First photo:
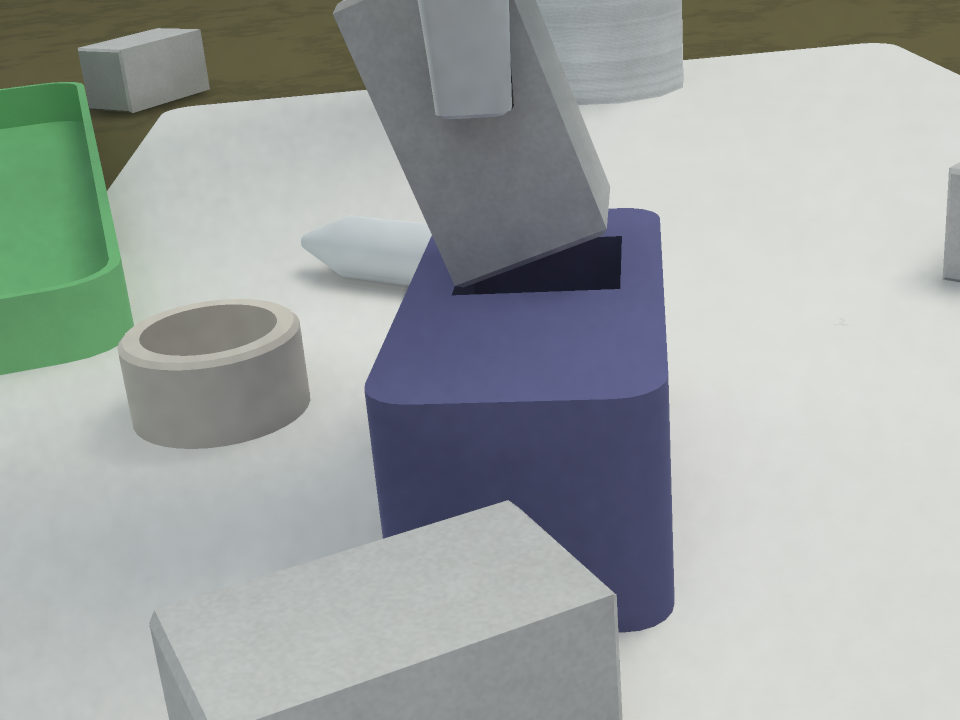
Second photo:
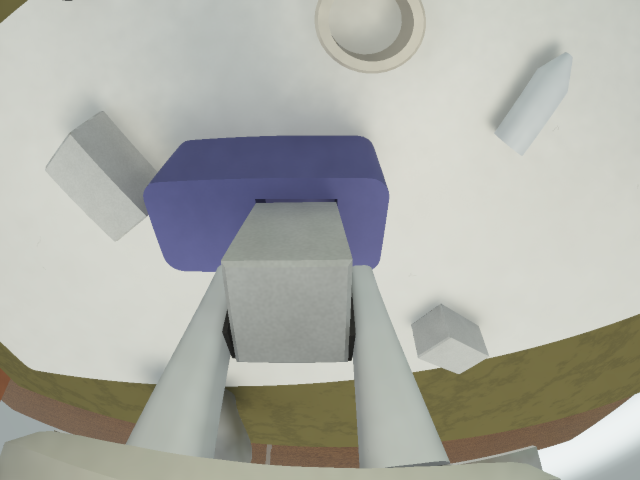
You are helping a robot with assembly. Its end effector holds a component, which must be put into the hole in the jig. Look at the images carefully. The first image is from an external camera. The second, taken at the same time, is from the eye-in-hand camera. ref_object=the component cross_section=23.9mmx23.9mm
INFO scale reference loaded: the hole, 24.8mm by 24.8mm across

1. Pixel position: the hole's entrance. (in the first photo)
(540, 264)
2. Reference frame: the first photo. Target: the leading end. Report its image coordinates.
(537, 239)
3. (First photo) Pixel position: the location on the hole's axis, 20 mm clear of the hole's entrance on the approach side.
(532, 137)
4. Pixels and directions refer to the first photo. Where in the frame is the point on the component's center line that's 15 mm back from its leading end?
(500, 150)
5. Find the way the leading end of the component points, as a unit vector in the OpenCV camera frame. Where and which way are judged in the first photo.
[0.39, 0.87, 0.30]
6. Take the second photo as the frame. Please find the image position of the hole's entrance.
(297, 231)
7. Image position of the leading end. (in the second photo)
(296, 239)
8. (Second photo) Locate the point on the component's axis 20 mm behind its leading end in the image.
(293, 266)
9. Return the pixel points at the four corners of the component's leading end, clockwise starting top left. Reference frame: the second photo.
(259, 205), (332, 204), (332, 270), (264, 271)
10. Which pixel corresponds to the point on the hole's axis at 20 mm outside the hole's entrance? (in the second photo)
(293, 276)
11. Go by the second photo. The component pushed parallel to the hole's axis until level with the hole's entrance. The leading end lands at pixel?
(297, 231)
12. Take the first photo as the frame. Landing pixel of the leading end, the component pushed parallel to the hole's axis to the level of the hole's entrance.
(539, 264)
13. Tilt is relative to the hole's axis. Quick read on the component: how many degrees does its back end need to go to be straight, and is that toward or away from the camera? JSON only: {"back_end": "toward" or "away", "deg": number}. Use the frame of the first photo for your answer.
{"back_end": "toward", "deg": 3.2}
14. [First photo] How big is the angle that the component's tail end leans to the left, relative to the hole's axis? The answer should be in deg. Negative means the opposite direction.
18.6
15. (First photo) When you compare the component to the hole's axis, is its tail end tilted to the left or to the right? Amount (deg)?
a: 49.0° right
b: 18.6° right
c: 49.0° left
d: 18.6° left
d
